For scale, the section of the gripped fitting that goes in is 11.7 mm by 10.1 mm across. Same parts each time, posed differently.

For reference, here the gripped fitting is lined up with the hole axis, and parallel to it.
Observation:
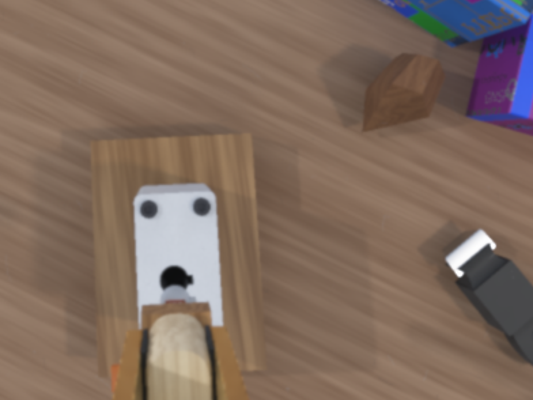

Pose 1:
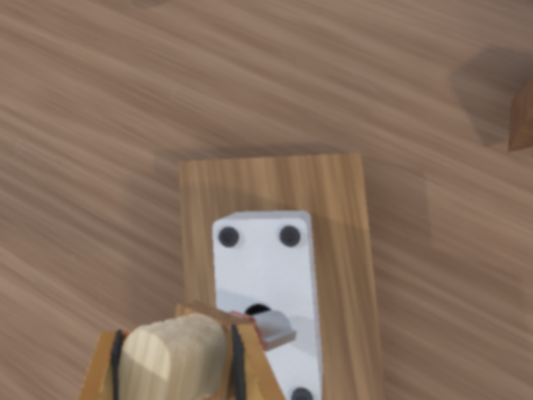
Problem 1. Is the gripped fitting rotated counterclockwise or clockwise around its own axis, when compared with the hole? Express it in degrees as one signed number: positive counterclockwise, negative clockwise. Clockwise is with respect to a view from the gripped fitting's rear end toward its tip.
-14
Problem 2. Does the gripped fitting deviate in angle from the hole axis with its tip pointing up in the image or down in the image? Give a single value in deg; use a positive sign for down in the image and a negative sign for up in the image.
4
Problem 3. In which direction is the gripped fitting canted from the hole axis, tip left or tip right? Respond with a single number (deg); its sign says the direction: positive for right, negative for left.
18
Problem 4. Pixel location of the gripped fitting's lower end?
[276, 327]
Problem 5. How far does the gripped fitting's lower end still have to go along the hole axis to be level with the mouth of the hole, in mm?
Unclear from nearly end-on: roughly 0 to 11 mm. A look from the side would help.

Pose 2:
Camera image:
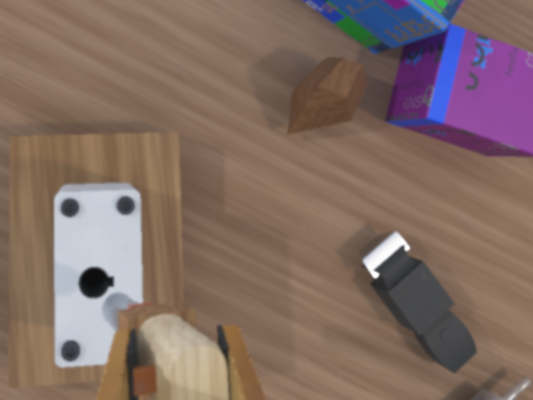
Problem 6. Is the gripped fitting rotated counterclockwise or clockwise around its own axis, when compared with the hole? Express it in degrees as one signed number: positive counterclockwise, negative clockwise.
1
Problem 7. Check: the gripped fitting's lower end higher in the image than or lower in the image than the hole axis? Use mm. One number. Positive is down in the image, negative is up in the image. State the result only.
3.4
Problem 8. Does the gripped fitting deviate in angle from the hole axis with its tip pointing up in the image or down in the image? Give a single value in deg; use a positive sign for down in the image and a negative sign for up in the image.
1
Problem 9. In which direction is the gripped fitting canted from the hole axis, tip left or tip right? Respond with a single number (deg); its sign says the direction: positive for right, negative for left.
-11
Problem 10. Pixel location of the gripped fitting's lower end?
[117, 308]
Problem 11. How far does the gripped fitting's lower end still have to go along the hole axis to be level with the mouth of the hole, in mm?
Unclear from nearly end-on: roughly 4 to 27 mm. A look from the side would help.

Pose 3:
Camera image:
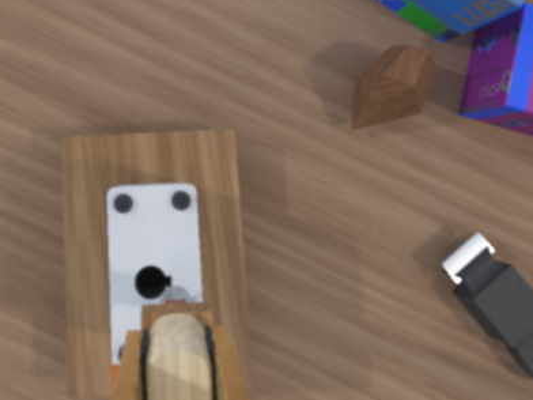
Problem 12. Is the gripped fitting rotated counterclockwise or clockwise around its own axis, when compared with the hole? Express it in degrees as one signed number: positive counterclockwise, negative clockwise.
0
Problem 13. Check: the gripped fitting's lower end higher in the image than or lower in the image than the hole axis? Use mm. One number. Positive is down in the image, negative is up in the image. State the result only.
4.7
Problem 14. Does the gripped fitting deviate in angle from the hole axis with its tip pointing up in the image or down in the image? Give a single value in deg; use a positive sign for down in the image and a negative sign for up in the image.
-3
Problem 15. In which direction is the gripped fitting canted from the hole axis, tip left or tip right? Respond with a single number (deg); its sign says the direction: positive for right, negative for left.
2
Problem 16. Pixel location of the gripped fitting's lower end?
[175, 301]
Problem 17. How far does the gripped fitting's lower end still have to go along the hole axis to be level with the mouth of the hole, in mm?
Unclear from nearly end-on: roughly 0 to 13 mm. A look from the side would help.

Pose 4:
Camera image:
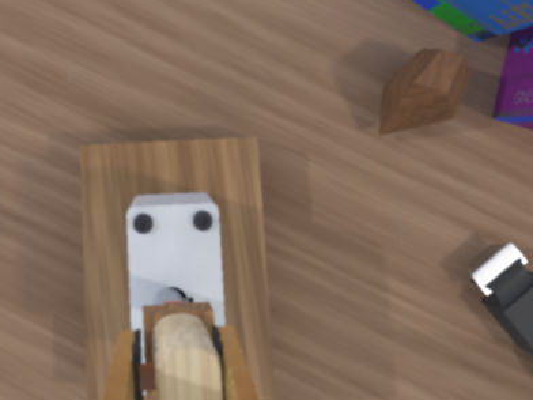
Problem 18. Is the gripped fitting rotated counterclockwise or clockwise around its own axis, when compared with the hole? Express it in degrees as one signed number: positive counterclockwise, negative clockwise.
0
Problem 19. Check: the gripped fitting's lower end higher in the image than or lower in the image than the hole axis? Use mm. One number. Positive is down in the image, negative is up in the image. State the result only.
-1.0
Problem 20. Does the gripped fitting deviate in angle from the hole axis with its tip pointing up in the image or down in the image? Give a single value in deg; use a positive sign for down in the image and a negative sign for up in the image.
1
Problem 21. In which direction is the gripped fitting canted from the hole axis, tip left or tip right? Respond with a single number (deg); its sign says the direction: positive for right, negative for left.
-4
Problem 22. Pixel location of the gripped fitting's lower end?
[167, 303]
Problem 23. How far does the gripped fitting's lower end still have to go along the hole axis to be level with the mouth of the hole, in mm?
Unclear from nearly end-on: roughly 0 to 9 mm. A look from the side would help.
